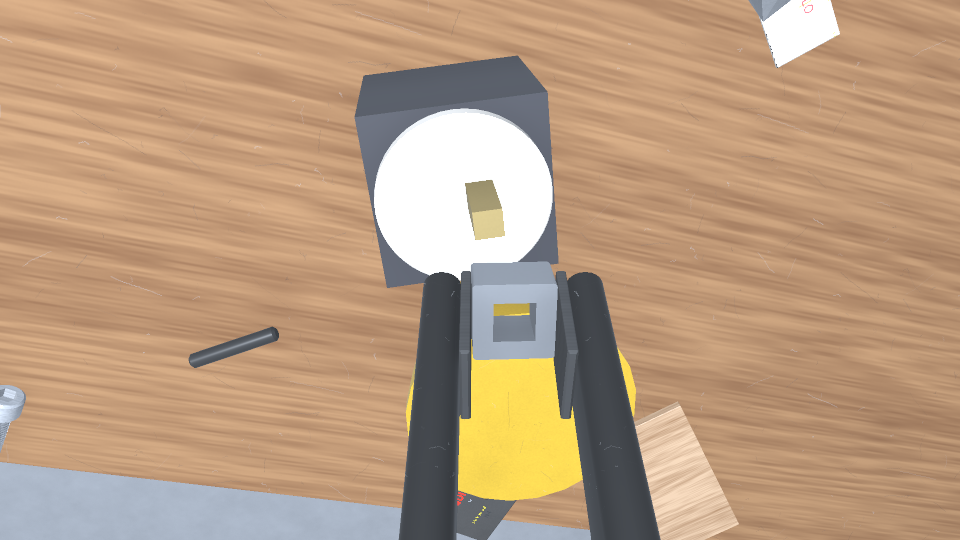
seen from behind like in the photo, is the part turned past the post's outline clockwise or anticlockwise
clockwise

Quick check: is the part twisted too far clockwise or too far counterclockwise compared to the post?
clockwise

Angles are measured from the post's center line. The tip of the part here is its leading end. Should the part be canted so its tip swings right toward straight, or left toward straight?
Left

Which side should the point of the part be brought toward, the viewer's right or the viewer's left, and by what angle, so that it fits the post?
The viewer's left, 2°

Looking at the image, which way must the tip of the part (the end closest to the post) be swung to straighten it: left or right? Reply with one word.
left

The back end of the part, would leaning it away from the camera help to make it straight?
Yes

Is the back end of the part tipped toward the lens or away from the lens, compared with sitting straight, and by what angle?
Toward the lens, 4°
